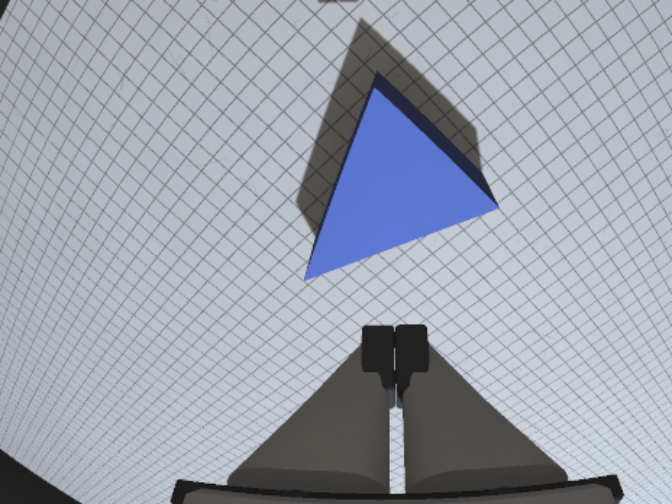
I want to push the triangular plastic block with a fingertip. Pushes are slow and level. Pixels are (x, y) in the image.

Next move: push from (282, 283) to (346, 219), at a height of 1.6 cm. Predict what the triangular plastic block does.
It slides along with almost no turn.
